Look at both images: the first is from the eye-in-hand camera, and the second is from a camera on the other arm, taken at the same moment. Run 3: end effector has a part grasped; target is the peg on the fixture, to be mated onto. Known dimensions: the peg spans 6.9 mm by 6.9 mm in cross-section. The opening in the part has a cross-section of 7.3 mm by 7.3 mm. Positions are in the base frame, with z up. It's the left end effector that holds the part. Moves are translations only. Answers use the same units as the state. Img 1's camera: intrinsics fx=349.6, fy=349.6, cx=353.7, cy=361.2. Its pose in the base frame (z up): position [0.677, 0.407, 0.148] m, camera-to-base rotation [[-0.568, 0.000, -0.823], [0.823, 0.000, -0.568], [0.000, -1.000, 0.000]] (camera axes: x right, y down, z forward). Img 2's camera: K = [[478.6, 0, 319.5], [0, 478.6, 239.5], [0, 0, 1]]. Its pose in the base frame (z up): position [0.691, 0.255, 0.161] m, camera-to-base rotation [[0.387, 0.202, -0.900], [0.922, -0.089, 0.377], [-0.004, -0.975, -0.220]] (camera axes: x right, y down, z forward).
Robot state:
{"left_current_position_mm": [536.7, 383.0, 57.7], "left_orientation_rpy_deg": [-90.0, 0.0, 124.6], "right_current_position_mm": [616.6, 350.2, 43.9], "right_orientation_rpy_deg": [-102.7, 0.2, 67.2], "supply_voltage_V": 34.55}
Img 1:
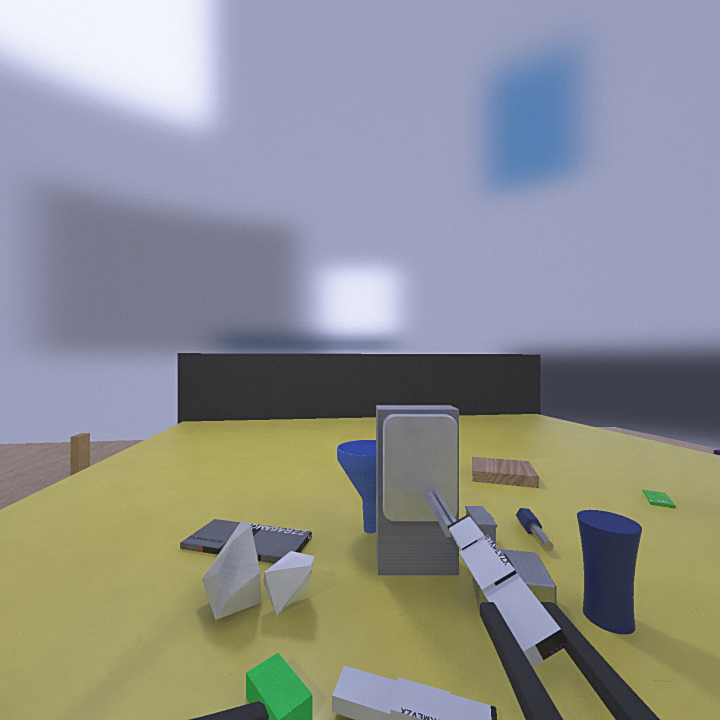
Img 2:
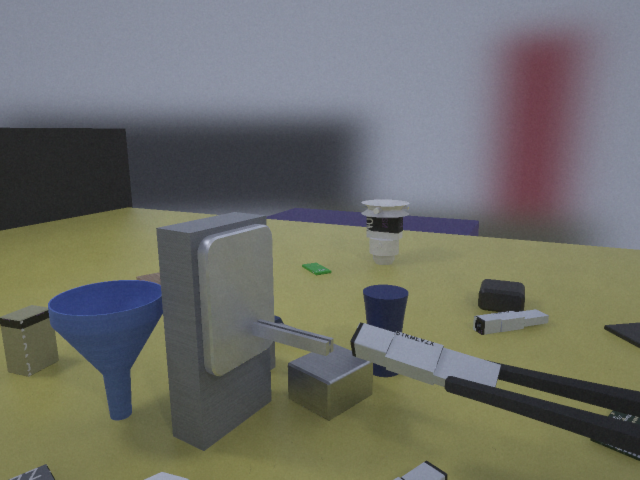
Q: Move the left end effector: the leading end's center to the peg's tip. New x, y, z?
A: [525.7, 374.1, 50.4]
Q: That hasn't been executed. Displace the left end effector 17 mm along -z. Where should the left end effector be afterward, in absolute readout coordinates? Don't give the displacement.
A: [536.7, 383.0, 40.7]
